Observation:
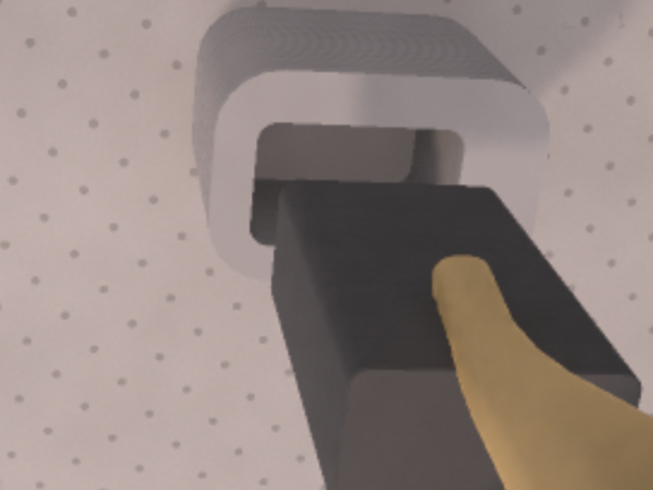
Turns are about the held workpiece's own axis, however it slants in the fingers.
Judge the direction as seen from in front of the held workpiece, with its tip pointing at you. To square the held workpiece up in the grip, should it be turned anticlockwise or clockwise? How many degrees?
3° clockwise
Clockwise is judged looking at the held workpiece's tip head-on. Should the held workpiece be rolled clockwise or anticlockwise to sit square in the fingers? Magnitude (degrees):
3° clockwise
